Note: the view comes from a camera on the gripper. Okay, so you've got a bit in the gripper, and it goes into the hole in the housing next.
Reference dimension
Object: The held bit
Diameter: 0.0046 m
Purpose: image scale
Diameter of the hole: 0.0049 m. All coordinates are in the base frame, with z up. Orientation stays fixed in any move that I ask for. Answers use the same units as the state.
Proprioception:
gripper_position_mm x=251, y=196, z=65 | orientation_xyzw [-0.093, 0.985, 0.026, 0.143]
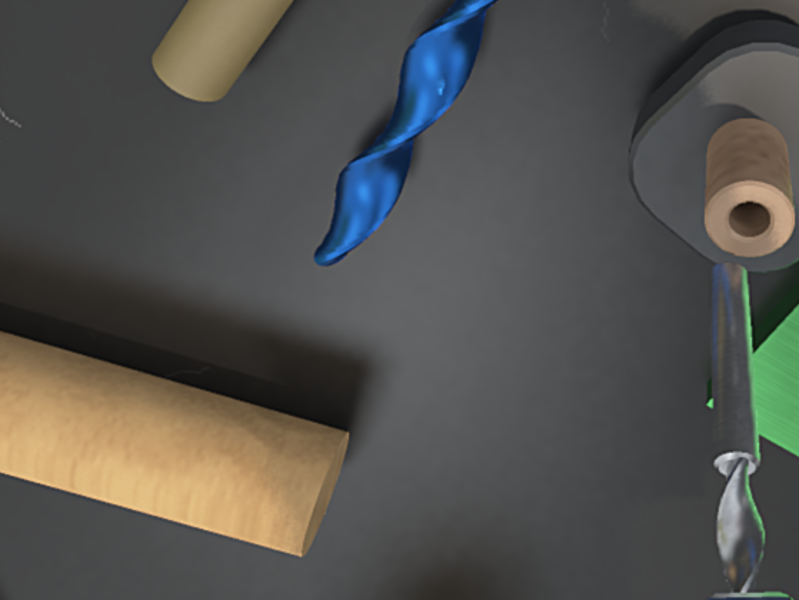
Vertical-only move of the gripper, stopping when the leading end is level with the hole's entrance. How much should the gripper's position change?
x=0, y=0, z=-1
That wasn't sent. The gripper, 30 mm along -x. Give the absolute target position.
x=221, y=196, z=65
